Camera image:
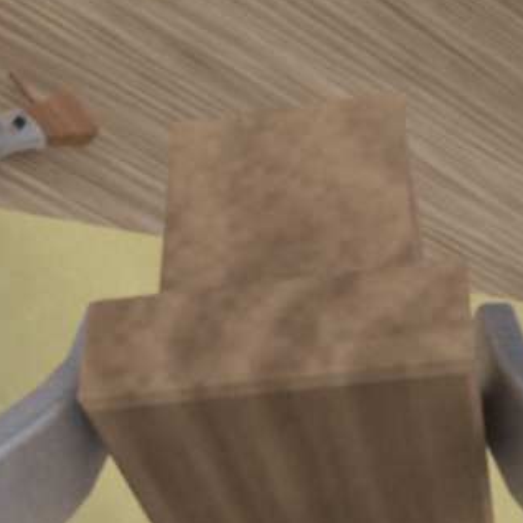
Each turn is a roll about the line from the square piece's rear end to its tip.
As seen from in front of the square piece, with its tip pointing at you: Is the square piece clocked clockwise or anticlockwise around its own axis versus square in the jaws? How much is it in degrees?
Clockwise, 10°

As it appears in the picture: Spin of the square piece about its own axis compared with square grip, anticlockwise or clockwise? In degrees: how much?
Anticlockwise, 10°
